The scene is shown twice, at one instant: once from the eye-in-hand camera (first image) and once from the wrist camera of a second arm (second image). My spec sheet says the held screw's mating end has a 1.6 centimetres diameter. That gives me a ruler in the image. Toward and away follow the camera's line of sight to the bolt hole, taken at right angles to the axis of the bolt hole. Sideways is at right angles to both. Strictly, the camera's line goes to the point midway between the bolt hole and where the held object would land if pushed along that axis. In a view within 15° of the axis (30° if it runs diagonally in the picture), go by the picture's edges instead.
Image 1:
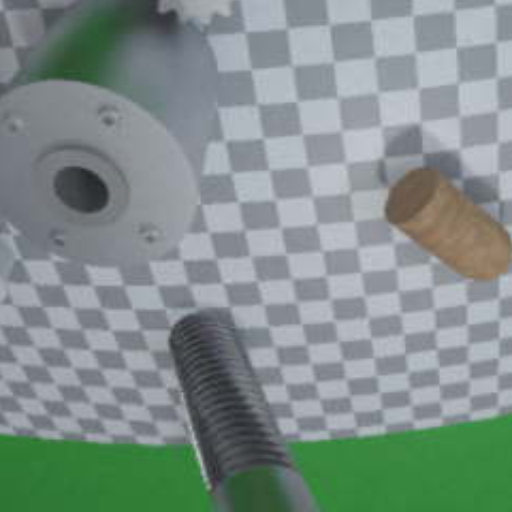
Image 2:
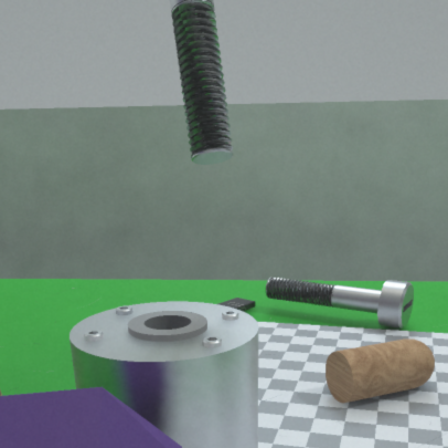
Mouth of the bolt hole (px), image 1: (81, 190)
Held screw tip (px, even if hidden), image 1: (203, 338)
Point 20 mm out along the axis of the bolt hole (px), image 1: (62, 235)
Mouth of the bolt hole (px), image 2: (167, 322)
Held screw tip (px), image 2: (212, 158)
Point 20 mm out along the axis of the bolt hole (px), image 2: (164, 264)
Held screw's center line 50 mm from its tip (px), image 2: (193, 15)
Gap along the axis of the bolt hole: 5.01 cm
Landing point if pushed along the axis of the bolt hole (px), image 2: (216, 293)
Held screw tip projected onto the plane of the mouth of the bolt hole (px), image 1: (220, 204)

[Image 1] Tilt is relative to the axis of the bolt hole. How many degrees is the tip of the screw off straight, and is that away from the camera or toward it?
18°, away from the camera

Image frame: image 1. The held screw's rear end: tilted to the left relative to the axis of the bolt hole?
No
